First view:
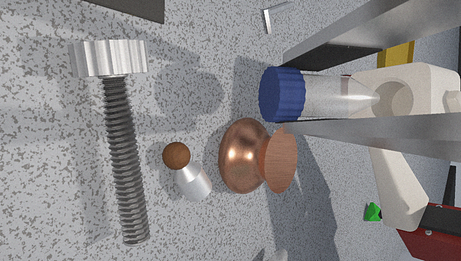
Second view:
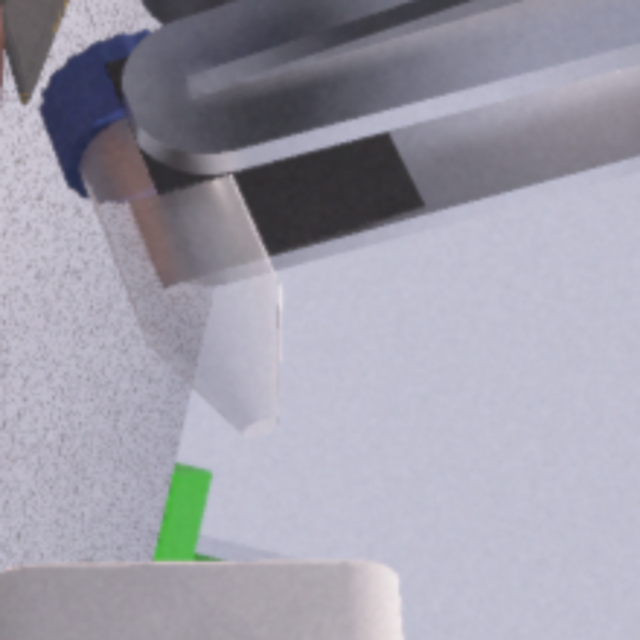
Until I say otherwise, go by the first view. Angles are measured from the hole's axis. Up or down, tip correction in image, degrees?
Down 4°
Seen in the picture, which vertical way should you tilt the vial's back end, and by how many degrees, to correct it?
Up, 4°
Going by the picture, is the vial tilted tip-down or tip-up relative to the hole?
tip-up
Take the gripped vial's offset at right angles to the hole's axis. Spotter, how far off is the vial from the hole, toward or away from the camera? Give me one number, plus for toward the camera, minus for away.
+6.5 mm
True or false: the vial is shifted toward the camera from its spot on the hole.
True
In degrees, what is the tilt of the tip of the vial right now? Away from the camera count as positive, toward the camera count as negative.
-19°
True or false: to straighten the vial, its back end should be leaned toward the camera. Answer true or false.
true
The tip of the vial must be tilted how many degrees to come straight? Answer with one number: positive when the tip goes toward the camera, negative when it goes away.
-19°
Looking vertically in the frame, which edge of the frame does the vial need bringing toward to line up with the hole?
The bottom edge
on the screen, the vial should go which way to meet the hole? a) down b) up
a
